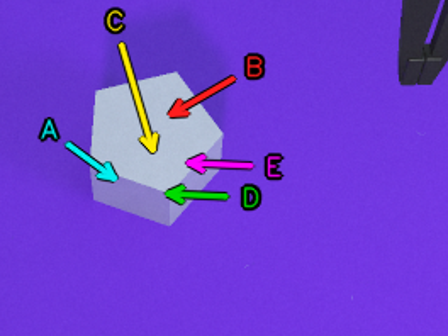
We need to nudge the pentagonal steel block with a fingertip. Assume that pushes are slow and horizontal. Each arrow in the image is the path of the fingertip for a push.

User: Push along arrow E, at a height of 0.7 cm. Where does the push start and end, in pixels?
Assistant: From (250, 165) to (189, 163)

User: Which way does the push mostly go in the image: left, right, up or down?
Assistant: left

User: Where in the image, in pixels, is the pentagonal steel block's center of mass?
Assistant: (151, 148)

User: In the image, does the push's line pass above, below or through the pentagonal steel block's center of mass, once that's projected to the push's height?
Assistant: Through it

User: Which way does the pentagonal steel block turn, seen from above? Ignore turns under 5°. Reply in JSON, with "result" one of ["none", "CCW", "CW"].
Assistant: {"result": "none"}
